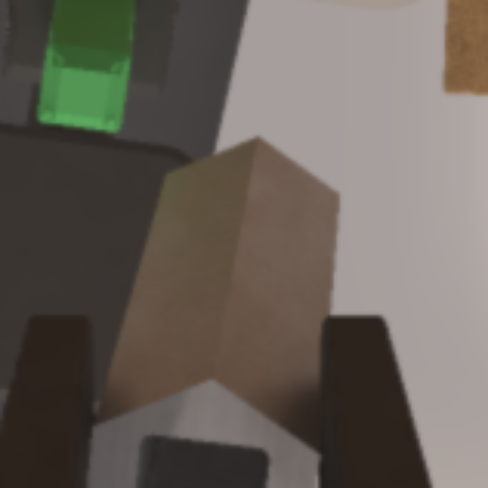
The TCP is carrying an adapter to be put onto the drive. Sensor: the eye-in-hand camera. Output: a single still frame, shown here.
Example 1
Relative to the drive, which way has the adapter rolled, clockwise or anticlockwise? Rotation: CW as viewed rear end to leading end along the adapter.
anticlockwise
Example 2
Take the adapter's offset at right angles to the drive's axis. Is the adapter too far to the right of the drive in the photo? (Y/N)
Y
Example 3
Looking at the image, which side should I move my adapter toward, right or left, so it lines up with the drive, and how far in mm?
Left, 12 mm
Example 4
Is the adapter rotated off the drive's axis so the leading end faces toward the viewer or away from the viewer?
away
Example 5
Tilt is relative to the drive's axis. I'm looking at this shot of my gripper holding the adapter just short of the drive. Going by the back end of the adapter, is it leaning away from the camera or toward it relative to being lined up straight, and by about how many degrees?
Toward the camera, 4.0°
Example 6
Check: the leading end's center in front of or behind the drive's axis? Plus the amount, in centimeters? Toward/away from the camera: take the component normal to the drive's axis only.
behind, 0.1 cm
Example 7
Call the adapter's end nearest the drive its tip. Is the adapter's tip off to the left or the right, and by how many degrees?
The right, 4.4°
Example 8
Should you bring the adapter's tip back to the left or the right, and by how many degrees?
The left, 4.4°
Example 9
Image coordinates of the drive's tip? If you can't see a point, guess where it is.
[83, 93]
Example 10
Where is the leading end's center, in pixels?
[248, 230]
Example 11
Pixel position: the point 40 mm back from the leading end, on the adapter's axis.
[205, 470]
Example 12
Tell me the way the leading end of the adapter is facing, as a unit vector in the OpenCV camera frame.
[0.08, -0.21, 0.97]
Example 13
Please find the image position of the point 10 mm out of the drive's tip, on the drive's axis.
[77, 140]
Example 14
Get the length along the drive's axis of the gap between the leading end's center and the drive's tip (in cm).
2.3 cm
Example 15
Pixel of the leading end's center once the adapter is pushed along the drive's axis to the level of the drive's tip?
[243, 112]
